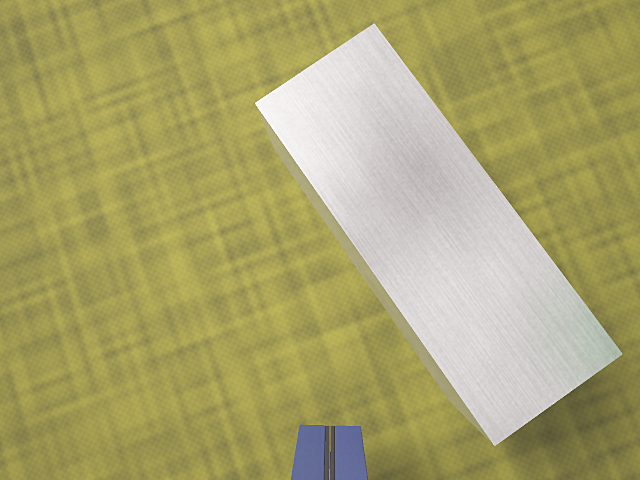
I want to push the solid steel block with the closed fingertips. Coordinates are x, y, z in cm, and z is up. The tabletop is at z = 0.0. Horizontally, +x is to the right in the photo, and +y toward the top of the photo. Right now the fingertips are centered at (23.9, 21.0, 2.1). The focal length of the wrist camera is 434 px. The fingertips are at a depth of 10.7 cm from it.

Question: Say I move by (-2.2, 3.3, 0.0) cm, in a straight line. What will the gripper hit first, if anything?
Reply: Nothing
